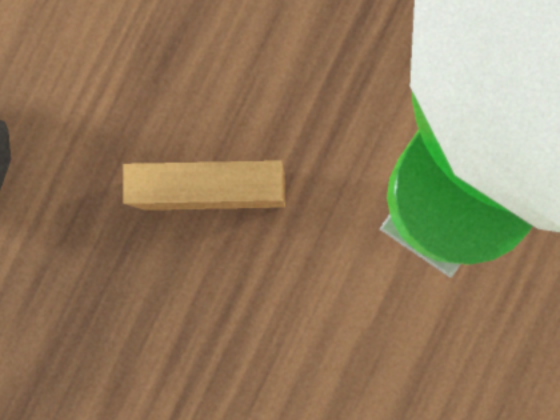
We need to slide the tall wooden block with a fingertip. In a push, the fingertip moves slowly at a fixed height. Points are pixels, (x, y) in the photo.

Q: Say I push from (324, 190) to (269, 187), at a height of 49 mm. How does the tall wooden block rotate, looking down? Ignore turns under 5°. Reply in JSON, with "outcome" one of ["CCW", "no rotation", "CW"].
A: {"outcome": "no rotation"}
